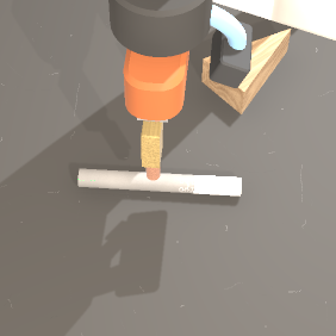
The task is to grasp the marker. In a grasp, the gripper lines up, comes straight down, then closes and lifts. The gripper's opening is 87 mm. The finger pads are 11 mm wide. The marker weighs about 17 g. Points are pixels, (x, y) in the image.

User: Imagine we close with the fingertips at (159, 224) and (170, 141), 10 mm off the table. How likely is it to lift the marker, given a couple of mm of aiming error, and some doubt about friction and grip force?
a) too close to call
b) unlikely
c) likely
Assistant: a
